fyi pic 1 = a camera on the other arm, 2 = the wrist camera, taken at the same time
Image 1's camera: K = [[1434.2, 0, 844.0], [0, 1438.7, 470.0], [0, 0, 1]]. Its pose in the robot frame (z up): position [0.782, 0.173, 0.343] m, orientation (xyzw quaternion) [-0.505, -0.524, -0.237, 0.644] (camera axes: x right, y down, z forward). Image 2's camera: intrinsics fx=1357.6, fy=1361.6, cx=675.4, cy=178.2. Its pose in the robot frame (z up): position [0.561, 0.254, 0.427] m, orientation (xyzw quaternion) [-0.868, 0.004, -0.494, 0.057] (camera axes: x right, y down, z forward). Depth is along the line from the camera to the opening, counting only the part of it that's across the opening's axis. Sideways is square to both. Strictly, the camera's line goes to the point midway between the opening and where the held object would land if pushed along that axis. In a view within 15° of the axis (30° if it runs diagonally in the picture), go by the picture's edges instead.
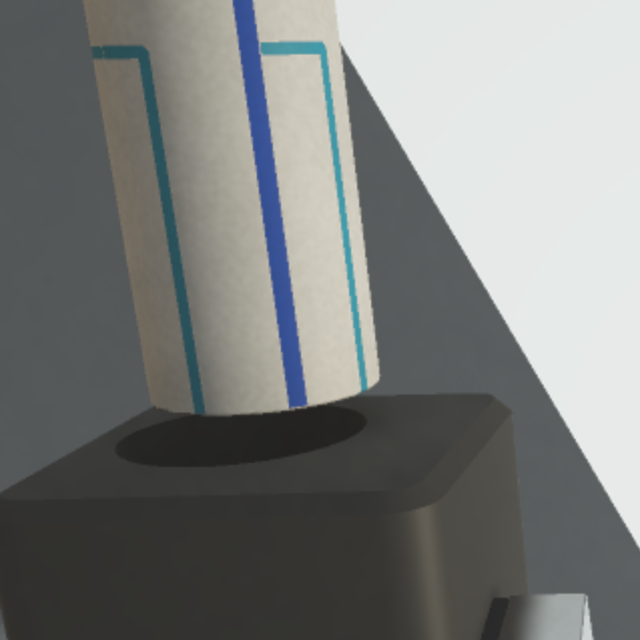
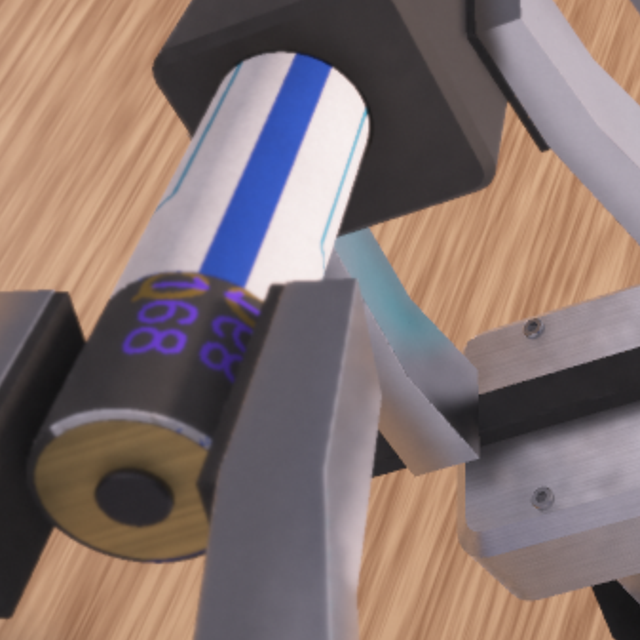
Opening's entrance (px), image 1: x=244, y=433
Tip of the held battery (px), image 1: x=268, y=390
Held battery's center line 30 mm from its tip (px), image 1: x=222, y=71
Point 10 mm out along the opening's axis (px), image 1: x=229, y=331
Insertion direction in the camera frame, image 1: [0.02, 0.96, 0.29]
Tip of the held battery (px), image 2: x=292, y=117
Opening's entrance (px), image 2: x=292, y=120
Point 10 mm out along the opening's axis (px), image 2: x=276, y=158
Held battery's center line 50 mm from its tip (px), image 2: x=193, y=355
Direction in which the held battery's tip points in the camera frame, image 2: [-0.02, -0.55, 0.83]
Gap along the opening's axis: 3.7 mm
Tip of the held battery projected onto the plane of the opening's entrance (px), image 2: x=298, y=104
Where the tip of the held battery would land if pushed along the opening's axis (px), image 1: x=273, y=427
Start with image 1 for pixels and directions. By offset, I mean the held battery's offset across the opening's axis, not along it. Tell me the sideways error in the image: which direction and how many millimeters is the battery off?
Right, 2.7 mm
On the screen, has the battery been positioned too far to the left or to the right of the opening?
It has been positioned too far to the right.
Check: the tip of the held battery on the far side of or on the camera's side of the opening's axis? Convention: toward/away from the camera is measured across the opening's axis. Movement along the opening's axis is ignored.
Far side
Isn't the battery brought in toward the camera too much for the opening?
No
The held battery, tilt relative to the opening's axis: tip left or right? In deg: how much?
0°
